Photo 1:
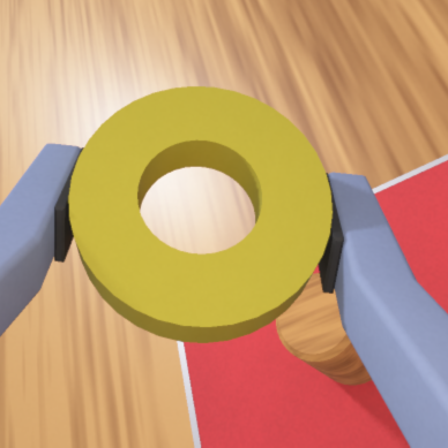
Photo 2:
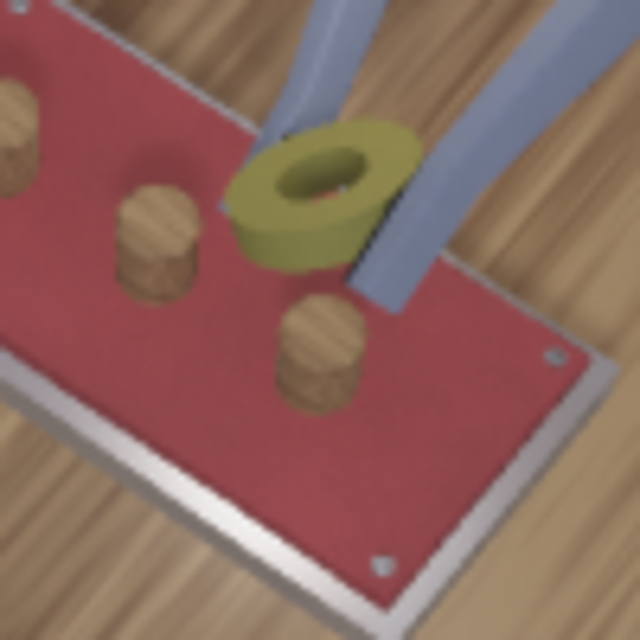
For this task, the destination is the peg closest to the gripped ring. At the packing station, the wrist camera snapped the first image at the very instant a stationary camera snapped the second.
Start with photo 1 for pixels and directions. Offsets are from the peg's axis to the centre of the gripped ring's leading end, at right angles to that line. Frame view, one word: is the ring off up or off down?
up
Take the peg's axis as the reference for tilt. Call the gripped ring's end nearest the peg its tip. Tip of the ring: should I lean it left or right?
Right.
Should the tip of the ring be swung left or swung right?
It should be swung right.
